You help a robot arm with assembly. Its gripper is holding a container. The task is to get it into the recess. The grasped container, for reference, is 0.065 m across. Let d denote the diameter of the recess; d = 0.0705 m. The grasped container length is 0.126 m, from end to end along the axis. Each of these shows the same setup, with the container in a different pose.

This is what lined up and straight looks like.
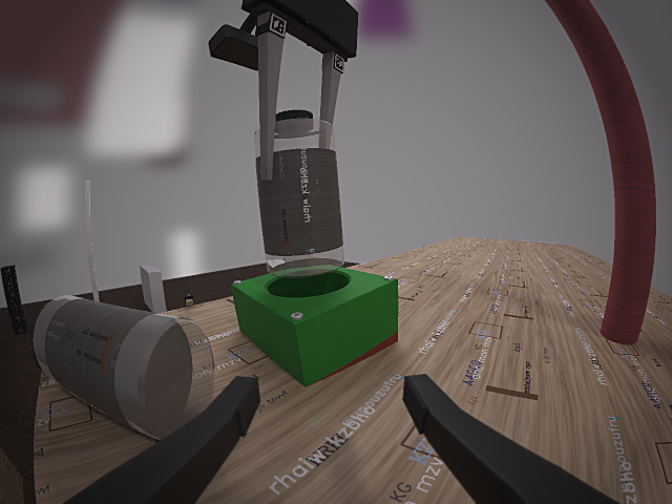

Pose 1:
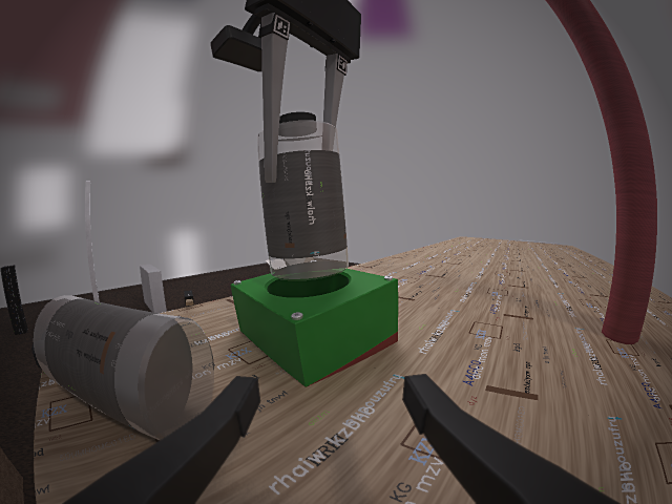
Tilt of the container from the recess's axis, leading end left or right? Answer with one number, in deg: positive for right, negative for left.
0.2
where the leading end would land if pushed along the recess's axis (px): x=311, y=281

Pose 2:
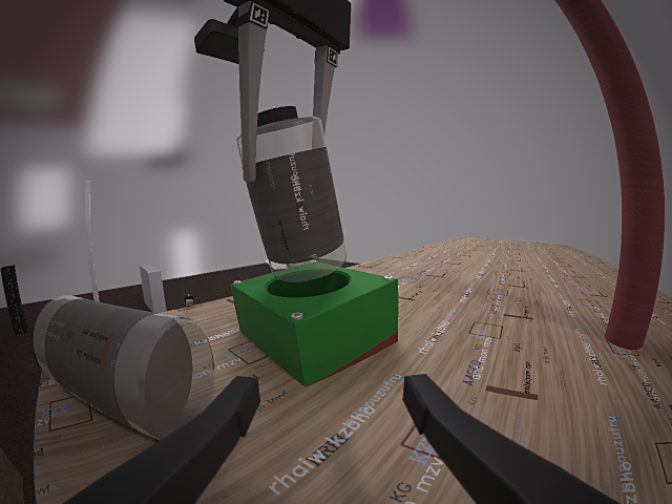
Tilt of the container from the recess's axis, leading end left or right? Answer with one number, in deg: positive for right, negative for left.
7.5
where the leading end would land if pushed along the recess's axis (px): x=311, y=279

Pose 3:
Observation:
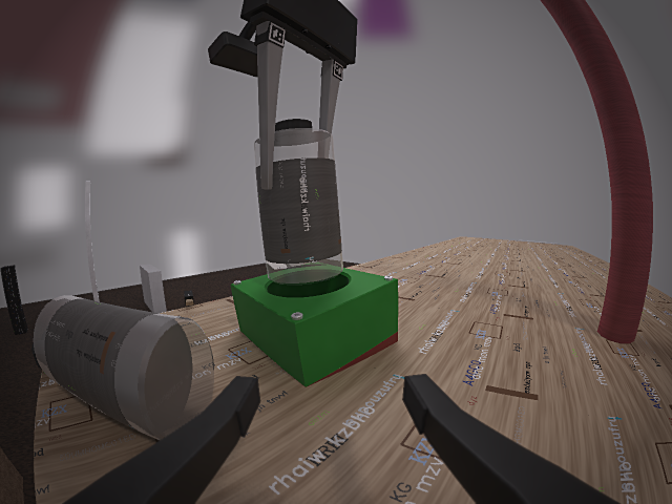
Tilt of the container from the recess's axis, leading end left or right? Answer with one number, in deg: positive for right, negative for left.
0.0
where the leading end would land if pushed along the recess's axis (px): x=306, y=280

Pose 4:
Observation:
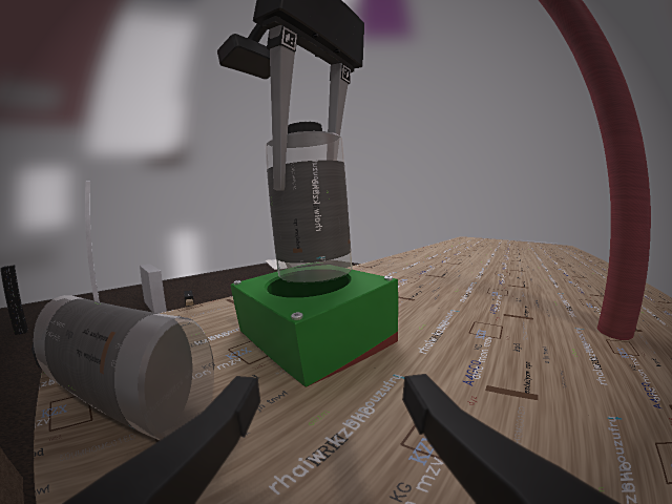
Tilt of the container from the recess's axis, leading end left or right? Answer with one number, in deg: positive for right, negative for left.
0.0
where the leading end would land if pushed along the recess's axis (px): x=315, y=277

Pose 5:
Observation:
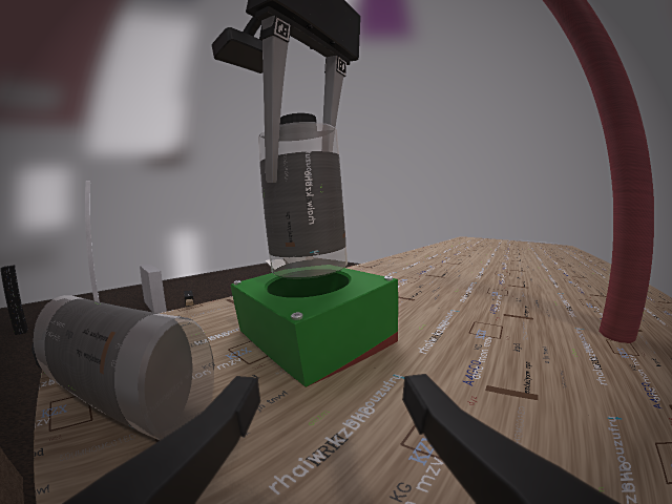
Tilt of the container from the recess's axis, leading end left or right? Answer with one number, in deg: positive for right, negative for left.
0.0
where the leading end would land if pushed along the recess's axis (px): x=310, y=279
